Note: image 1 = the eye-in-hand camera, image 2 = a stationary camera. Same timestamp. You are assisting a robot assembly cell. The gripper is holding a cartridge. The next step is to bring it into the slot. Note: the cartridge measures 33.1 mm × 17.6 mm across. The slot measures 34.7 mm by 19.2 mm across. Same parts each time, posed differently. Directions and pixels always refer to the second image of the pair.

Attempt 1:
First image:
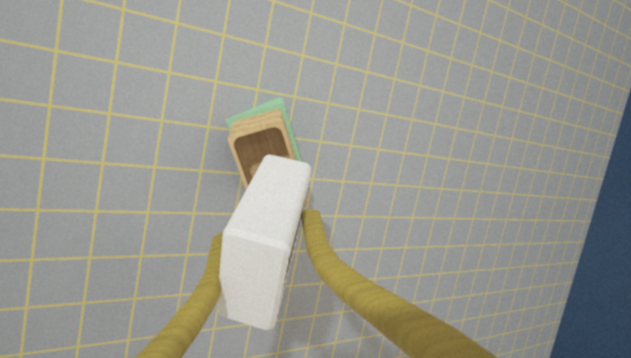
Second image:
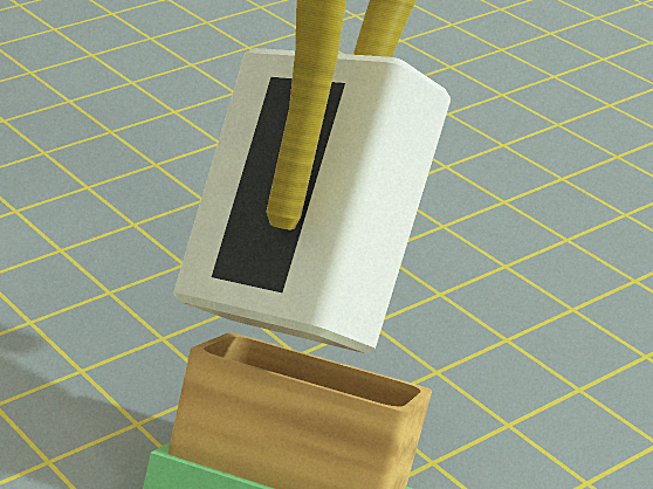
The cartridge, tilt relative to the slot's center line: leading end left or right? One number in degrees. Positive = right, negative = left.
-3

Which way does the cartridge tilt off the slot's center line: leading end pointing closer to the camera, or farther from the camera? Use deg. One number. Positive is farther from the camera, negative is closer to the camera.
-14

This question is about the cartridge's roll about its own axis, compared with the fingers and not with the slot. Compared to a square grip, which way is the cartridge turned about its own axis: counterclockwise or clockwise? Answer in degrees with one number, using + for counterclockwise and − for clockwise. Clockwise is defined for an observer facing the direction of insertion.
-25

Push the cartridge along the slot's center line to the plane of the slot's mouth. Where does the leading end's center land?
(262,359)

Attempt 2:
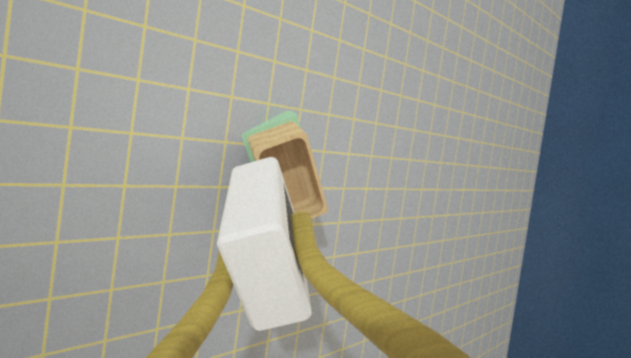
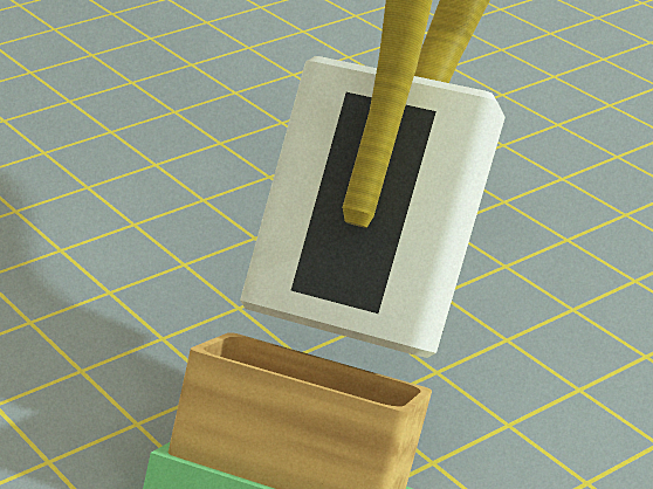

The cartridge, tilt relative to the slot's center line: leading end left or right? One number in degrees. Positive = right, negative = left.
-2

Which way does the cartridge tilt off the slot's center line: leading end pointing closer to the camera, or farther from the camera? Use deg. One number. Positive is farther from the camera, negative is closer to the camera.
-10

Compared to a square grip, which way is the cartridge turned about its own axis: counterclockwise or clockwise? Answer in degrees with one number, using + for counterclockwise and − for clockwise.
0

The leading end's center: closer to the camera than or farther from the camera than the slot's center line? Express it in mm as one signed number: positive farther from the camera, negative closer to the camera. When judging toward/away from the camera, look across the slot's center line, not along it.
11.9

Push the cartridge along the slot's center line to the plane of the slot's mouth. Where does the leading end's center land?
(330,358)

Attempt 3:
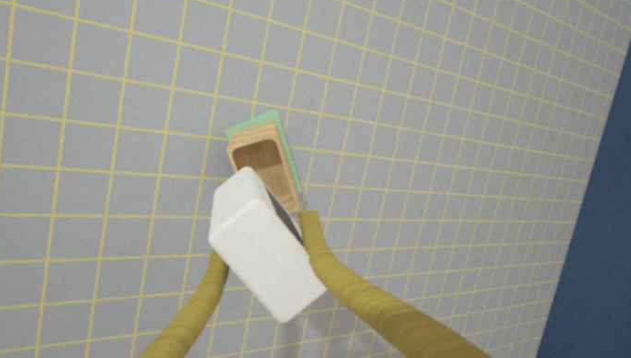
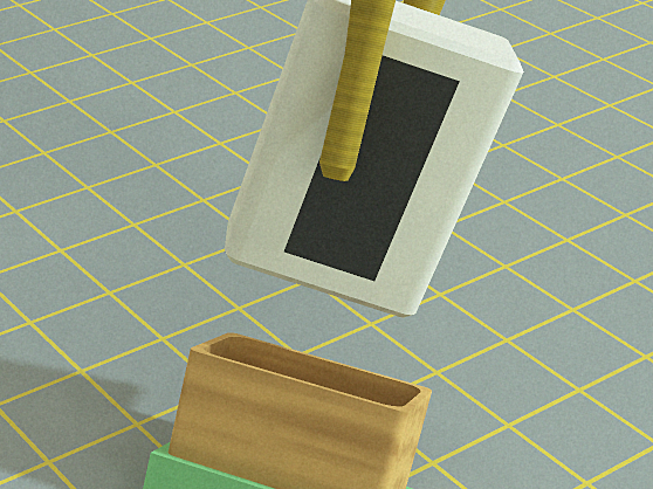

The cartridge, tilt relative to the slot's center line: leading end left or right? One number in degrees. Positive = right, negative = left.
-8

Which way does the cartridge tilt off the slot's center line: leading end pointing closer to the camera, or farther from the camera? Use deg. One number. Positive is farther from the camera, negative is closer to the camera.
12

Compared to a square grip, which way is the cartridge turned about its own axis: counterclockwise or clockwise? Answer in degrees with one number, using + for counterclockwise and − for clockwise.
21

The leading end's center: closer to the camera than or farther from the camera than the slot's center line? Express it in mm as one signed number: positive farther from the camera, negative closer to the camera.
5.2

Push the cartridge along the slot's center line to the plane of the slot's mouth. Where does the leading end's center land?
(296,359)

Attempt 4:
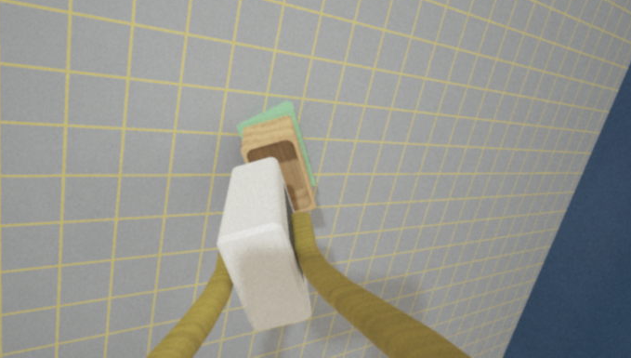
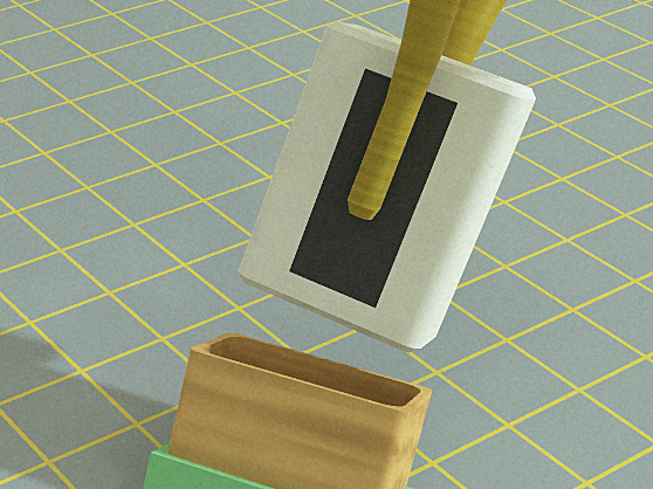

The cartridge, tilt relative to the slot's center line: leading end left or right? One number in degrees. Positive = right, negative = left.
-7

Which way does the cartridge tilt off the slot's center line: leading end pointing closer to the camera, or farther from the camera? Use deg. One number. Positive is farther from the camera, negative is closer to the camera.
3

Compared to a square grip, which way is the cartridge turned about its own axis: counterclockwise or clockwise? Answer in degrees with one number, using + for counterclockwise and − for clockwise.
0

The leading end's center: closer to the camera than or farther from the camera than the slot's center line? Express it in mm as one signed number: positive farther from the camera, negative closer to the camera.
6.1

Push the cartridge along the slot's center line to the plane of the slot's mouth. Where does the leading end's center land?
(322,363)

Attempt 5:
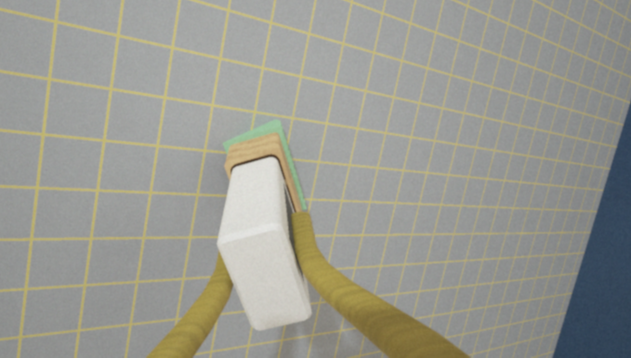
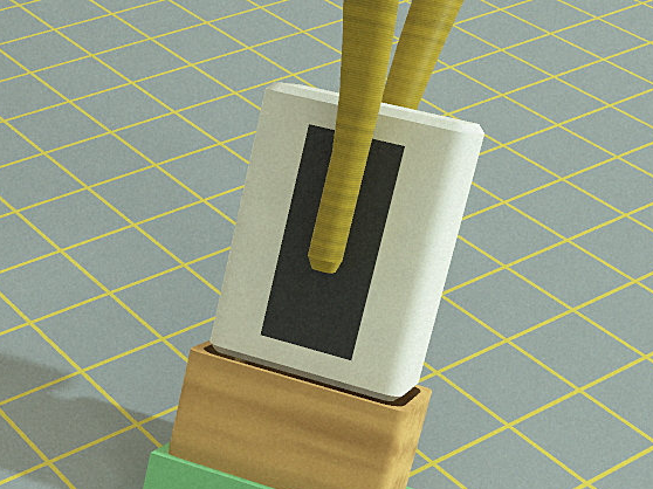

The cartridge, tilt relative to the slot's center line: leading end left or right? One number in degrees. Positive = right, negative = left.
0

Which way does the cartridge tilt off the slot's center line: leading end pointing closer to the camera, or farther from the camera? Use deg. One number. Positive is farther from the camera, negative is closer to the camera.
0

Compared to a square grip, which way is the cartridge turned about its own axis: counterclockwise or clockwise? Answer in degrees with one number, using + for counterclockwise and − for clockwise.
0

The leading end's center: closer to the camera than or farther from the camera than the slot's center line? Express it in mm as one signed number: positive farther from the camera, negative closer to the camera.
0.0

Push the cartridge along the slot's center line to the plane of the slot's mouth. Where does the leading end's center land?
(312,369)

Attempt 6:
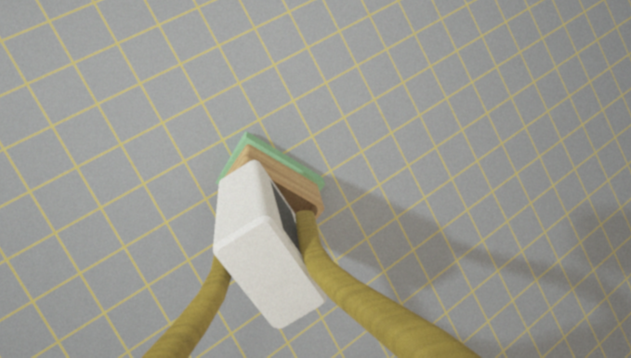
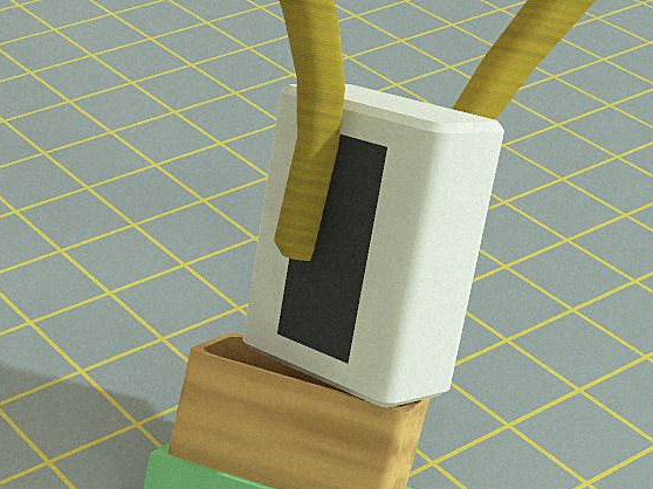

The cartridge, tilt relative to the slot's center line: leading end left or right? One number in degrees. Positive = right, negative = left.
4

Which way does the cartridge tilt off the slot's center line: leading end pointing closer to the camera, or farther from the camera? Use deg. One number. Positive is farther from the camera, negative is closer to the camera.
6

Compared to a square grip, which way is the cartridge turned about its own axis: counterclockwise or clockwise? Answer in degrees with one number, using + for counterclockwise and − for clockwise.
15

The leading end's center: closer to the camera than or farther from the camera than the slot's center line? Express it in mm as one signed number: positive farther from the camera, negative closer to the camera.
-0.5

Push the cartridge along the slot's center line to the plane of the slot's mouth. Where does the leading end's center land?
(340,376)
